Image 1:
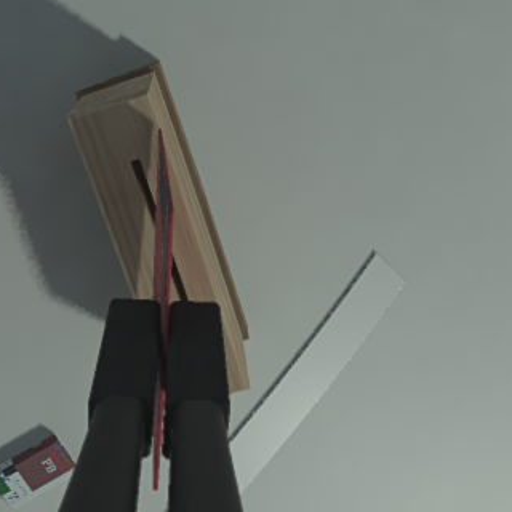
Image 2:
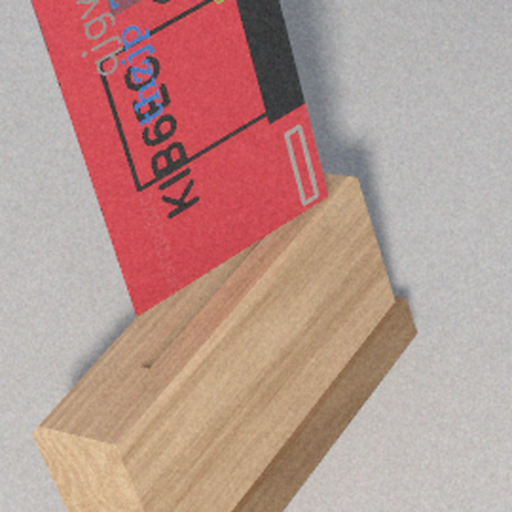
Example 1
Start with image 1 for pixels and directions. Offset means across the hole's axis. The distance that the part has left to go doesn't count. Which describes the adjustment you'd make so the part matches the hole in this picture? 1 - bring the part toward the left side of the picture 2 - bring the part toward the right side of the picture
2
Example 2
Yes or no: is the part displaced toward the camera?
Yes
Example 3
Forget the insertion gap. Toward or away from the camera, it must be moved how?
Away from the camera
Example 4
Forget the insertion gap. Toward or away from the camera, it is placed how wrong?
Too much toward the camera
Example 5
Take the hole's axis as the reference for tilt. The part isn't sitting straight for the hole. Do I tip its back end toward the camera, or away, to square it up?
Away
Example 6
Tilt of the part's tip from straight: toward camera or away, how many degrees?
Away, 2°
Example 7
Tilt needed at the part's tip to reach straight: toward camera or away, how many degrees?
Toward, 2°
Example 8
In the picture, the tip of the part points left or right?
left
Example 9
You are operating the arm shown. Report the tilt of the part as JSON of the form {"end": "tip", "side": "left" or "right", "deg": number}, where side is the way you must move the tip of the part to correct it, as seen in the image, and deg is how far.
{"end": "tip", "side": "right", "deg": 2}
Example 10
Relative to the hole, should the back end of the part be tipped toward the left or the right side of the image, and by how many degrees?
Toward the left side, 2 degrees
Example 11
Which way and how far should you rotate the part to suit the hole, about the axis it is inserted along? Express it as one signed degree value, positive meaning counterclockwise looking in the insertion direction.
+20°
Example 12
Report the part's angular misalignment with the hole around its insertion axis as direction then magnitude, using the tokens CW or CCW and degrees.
CW 20
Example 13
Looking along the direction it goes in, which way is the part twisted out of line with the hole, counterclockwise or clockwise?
It's twisted 20° clockwise out of line.
